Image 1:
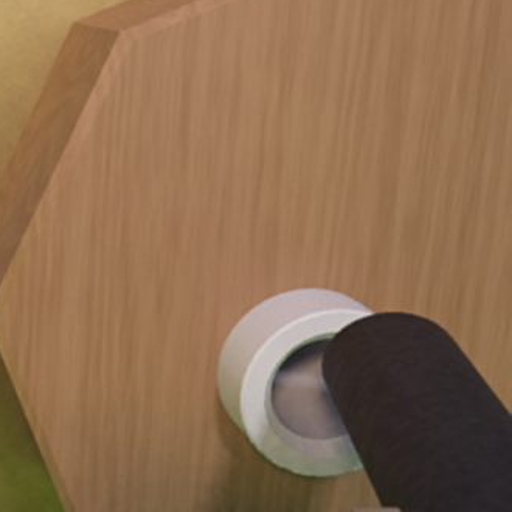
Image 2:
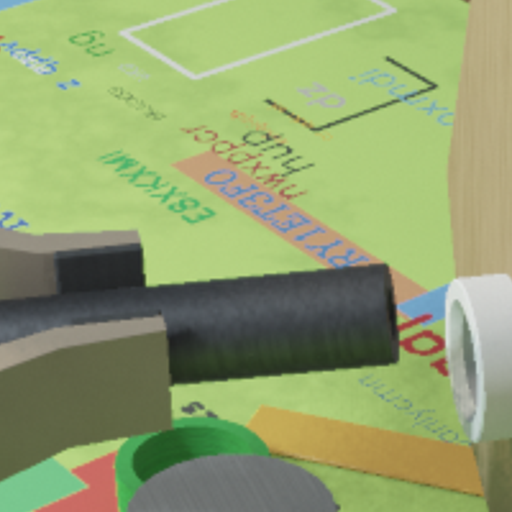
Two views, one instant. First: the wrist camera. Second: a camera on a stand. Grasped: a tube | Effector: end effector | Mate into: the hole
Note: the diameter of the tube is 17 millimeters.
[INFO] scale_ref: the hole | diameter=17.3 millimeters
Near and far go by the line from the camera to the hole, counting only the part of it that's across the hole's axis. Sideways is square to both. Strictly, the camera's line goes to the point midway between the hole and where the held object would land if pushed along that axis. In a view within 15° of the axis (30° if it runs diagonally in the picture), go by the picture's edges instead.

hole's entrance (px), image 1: (332, 395)
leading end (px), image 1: (390, 366)
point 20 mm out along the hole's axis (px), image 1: (418, 471)
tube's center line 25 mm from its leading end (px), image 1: (467, 495)
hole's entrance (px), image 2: (462, 361)
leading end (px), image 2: (391, 313)
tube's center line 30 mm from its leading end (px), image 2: (213, 330)
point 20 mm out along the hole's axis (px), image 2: (347, 374)
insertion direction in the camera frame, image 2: [0.96, -0.14, 0.24]
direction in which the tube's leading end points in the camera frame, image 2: [1.00, -0.09, -0.04]
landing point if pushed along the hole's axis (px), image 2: (463, 305)
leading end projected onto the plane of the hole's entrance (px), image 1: (339, 329)
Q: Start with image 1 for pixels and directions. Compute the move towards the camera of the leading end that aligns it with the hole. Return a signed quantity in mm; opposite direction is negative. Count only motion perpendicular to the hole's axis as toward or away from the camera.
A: -7
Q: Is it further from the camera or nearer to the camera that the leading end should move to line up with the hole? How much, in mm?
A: further, 7 mm
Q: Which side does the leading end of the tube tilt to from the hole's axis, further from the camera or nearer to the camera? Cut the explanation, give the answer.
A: further
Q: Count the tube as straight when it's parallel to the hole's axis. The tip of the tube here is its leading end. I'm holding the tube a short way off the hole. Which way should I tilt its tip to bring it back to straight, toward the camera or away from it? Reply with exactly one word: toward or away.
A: toward
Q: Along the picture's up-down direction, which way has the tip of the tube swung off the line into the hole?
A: Upward
